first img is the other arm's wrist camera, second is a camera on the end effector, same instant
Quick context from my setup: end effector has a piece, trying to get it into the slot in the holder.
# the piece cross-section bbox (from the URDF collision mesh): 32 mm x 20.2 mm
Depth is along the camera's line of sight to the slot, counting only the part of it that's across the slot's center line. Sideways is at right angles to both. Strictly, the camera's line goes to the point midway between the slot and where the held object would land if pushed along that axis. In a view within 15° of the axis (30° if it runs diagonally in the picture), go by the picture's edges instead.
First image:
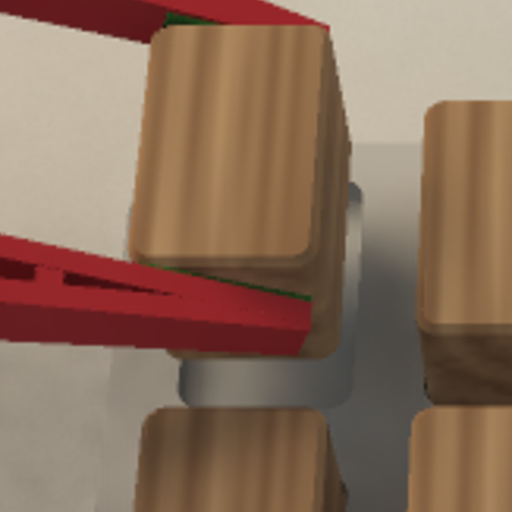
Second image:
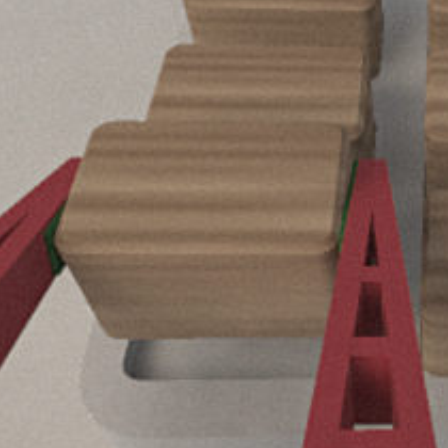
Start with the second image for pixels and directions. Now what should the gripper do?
It's lined up and straight, so push it straight in.

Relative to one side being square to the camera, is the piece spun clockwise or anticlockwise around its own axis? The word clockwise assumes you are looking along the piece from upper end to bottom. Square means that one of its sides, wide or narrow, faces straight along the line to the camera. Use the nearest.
Clockwise
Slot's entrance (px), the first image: [272, 290]
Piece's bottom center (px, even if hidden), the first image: [260, 245]
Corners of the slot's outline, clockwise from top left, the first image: [197, 179], [364, 179], [351, 408], [175, 408]
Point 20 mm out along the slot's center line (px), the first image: [247, 197]
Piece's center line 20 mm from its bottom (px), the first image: [232, 144]
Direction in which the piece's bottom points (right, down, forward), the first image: [-0.01, 0.42, 0.91]
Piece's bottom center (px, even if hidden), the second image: [238, 275]
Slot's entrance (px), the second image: [250, 313]
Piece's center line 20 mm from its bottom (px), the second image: [211, 185]
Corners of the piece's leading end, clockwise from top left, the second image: [140, 221], [354, 221], [344, 334], [108, 336]
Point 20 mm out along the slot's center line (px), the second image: [226, 233]
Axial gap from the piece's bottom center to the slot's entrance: 10.1 mm
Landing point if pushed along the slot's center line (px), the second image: [249, 313]
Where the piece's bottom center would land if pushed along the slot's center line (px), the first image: [272, 290]
